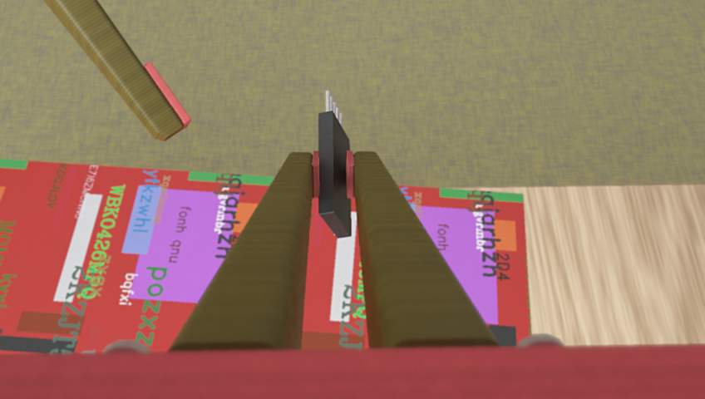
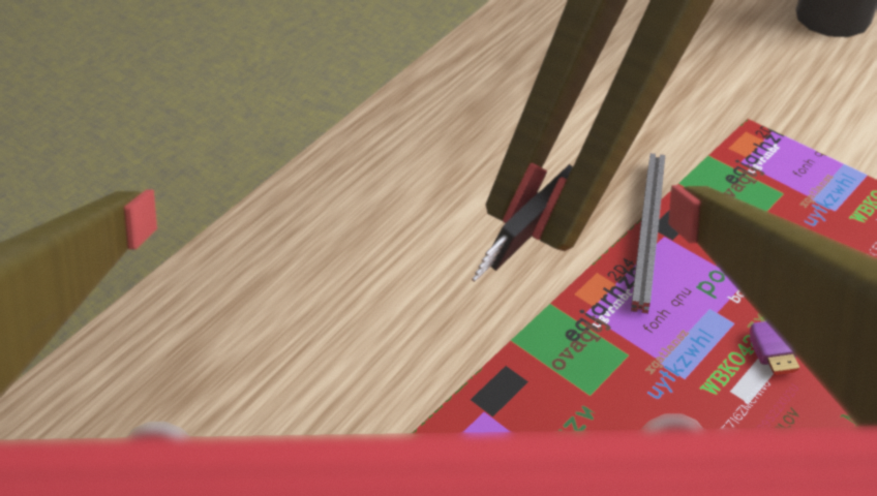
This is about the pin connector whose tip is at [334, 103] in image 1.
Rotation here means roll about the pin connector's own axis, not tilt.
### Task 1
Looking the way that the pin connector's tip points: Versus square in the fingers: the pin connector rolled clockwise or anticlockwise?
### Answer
Anticlockwise
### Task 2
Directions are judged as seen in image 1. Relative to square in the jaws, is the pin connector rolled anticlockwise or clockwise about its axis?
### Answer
Anticlockwise
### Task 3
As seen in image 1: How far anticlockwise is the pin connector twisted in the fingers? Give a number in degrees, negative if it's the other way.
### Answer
18
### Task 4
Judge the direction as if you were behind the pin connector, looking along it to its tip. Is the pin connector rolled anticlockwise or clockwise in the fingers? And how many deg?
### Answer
Anticlockwise, 18°
